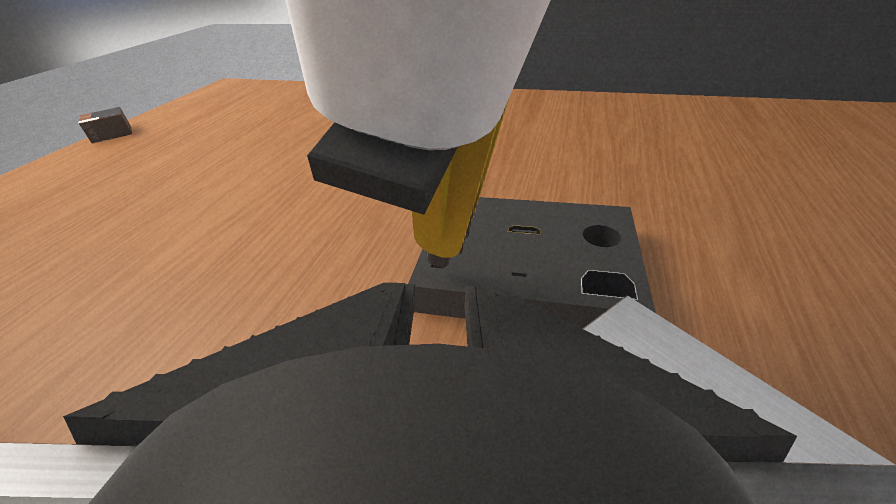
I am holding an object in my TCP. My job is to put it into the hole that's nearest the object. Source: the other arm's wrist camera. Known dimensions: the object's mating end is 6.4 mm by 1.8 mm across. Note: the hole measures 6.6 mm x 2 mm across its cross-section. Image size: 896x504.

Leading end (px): (438, 264)
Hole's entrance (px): (437, 266)
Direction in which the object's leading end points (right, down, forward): [-0.08, 0.57, 0.82]
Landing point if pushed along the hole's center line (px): (439, 273)

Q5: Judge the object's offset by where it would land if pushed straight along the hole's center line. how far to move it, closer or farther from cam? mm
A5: farther, 4.8 mm

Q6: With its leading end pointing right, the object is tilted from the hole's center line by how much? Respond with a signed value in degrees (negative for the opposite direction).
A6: -6

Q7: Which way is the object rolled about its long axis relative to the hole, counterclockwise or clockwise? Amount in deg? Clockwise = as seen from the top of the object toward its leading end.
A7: Clockwise, 6°

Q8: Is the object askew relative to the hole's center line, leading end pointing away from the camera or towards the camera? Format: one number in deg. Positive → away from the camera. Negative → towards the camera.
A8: +17

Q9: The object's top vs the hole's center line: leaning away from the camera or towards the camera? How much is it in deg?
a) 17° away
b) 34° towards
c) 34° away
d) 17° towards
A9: d
